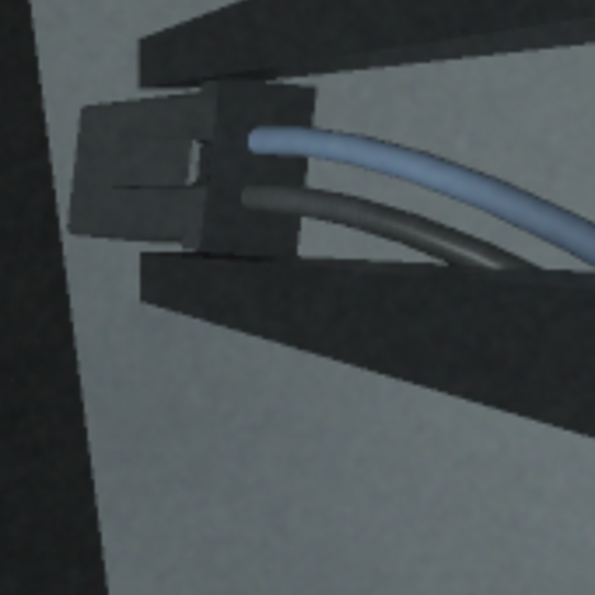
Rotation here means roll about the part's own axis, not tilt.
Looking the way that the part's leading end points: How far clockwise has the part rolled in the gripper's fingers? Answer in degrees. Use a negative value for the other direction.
7

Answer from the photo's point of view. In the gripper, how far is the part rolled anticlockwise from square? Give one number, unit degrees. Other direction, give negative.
-7
